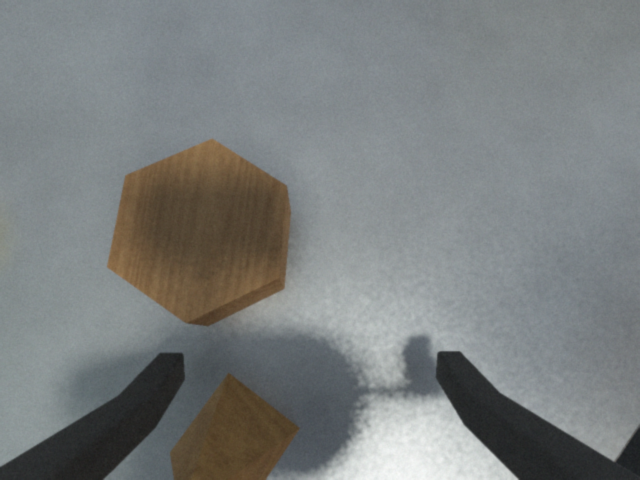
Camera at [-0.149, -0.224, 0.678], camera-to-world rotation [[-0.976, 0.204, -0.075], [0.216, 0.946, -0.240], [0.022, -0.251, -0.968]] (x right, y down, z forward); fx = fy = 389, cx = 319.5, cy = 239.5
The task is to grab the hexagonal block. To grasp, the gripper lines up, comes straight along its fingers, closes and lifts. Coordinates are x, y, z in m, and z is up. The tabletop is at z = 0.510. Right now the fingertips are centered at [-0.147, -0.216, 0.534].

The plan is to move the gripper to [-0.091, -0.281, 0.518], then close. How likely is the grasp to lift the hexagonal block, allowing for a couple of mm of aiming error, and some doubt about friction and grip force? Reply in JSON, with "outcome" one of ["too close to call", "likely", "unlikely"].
{"outcome": "unlikely"}
